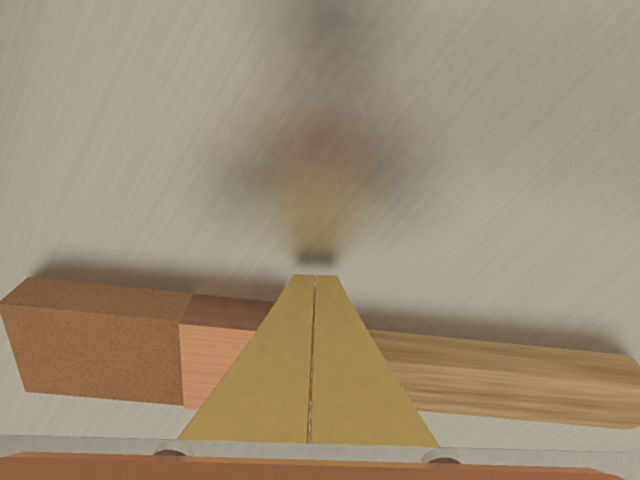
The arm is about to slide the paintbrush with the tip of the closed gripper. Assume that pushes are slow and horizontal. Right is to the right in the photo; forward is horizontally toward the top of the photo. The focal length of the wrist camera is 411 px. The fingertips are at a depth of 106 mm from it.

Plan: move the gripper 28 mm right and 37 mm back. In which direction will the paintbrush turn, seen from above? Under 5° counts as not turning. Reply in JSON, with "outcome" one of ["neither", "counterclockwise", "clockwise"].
{"outcome": "clockwise"}

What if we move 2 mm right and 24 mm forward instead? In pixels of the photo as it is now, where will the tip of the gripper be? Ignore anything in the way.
(323, 194)

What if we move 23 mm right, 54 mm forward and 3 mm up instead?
(434, 51)

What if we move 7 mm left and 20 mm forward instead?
(286, 211)
